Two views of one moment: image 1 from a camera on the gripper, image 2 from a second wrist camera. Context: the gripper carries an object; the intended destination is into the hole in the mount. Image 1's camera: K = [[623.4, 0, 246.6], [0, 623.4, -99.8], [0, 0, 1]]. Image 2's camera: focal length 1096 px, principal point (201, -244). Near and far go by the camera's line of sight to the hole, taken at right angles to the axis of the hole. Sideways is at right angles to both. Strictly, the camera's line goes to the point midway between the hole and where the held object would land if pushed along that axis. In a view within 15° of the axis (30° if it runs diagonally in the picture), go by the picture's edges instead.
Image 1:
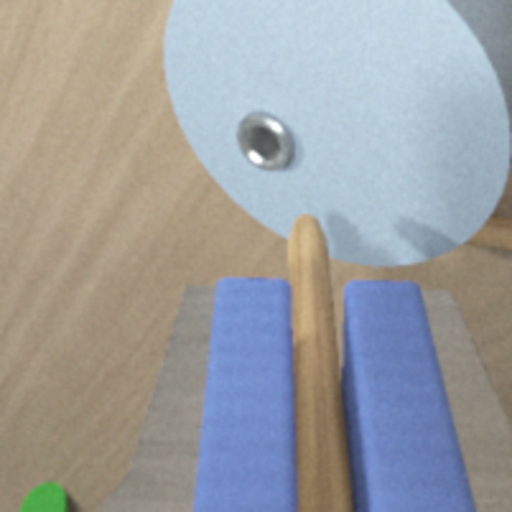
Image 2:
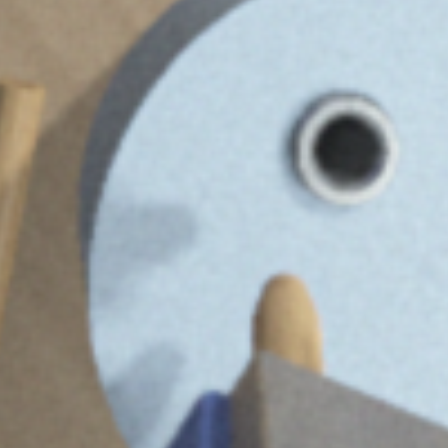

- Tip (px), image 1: (306, 224)
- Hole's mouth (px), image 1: (262, 145)
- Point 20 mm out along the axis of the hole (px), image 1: (184, 245)
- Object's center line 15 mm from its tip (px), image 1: (313, 335)
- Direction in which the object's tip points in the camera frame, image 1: [0.04, -0.29, 0.96]
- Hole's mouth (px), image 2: (349, 151)
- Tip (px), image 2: (284, 291)
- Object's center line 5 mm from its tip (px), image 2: (286, 346)
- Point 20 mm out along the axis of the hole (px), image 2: (439, 227)
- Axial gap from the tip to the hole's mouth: 7.4 mm
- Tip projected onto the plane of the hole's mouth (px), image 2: (263, 257)
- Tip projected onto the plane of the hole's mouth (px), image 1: (327, 187)
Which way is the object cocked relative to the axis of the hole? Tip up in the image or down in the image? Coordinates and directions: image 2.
Up
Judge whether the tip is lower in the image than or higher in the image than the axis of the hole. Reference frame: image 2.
Lower
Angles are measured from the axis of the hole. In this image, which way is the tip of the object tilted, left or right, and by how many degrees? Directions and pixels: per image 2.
Right, 11 degrees
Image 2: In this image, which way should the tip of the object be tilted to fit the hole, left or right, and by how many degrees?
Left, 11 degrees
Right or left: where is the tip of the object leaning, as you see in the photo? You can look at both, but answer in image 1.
left
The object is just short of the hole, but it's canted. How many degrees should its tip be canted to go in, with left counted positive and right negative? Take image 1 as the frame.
-23°
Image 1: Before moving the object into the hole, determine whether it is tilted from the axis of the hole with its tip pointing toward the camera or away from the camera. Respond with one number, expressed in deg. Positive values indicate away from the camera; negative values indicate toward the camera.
+12
